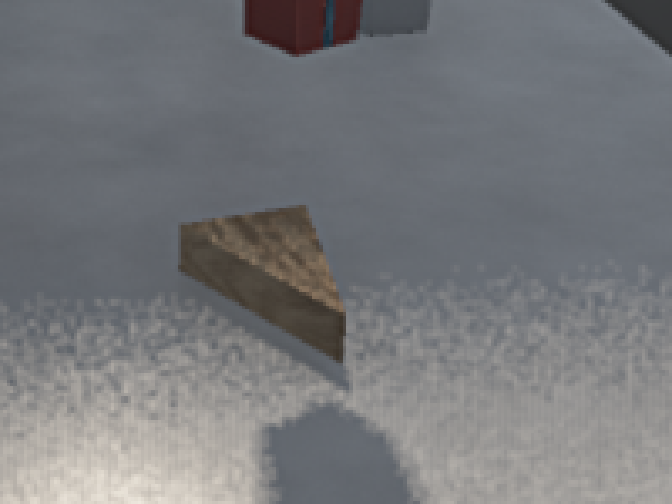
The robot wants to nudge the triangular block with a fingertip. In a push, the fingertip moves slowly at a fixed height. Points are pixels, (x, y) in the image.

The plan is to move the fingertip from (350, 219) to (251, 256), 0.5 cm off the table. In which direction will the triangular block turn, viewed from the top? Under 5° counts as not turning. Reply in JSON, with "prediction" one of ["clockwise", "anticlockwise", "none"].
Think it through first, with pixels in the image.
In the image, it goes mostly left.
The center of mass is at (274, 269).
The push's line passes above the center of mass.
Pushing left, above the center of mass, turns it counterclockwise.
Answer: {"prediction": "anticlockwise"}
